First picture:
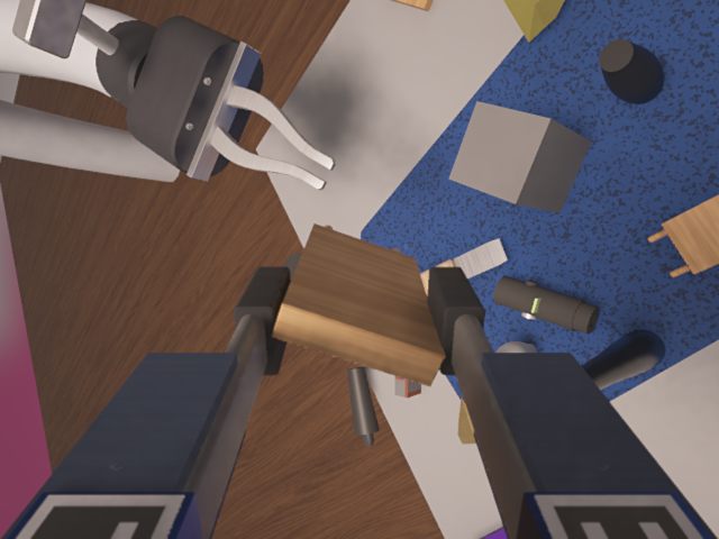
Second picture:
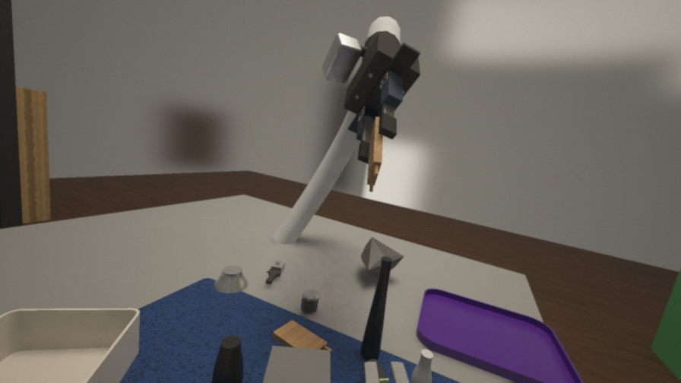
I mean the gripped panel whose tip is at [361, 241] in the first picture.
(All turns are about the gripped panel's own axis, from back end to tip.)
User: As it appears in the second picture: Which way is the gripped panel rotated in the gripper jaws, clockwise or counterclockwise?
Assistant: counterclockwise

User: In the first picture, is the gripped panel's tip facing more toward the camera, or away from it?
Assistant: away

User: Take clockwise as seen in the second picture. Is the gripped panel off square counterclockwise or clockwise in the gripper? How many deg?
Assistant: counterclockwise, 20°

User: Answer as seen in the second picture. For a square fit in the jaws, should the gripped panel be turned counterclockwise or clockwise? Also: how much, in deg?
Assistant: clockwise, 20°

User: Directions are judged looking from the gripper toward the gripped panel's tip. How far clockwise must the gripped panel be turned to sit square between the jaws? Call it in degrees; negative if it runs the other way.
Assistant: -20
